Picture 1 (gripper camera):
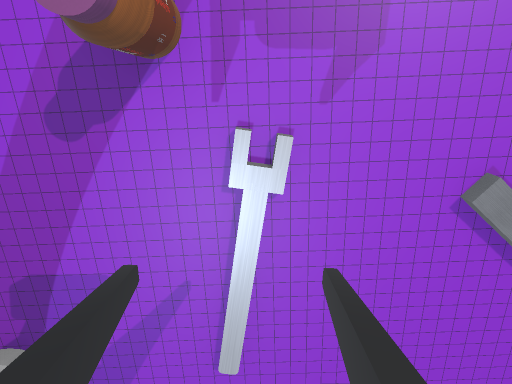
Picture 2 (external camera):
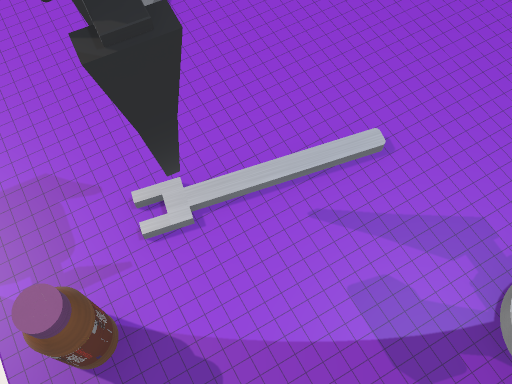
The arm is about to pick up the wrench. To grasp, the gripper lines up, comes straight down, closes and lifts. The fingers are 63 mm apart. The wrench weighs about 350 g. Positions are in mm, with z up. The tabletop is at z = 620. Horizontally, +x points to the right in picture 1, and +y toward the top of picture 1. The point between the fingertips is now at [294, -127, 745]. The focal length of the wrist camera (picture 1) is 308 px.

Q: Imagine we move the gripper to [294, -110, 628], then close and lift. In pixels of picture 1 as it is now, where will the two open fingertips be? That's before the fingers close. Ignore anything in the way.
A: [196, 152] and [288, 154]

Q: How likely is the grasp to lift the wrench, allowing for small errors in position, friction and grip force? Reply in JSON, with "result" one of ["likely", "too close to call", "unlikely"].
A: {"result": "too close to call"}

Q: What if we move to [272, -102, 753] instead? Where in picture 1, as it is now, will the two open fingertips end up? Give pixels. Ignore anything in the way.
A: [43, 212] and [260, 216]

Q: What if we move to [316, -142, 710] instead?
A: [217, 255] and [352, 257]

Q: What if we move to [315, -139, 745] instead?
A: [202, 301] and [379, 304]

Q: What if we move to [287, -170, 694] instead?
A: [168, 287] and [284, 289]

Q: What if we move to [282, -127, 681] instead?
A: [157, 204] and [274, 207]

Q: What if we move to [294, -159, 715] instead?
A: [169, 294] and [304, 296]

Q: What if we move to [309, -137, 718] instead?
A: [198, 255] and [343, 257]
